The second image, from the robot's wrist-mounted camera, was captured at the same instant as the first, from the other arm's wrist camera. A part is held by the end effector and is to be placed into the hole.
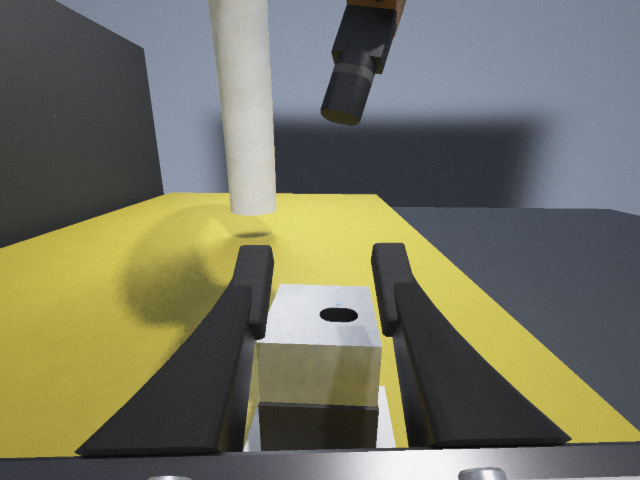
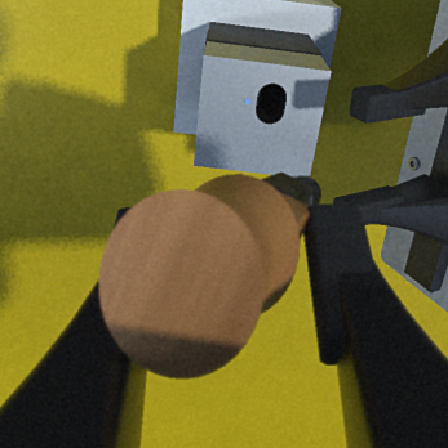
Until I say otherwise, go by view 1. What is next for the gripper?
Swing the part's back end 16 deg to the left and 22 deg toward the viewer, pivoting on its tip. Turn it 13 deg anticlockwise, as seen from its back end. Shift the part 1.4 mm to the right and 2.5 mm away from the viewer. Then slide it straight in.
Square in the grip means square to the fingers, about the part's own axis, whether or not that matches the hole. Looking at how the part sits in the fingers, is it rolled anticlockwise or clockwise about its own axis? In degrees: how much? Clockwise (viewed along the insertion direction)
24 deg clockwise
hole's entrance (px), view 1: [338, 314]
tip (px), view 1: [339, 117]
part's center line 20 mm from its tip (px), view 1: [359, 55]
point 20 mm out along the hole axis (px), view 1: [340, 263]
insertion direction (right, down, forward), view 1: [-0.01, 0.96, 0.29]
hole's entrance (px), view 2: [271, 104]
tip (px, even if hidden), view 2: [299, 202]
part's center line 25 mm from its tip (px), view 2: [270, 222]
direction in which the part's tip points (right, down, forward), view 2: [0.30, -0.12, 0.95]
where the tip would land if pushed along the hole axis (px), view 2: [277, 108]
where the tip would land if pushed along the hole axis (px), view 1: [334, 318]
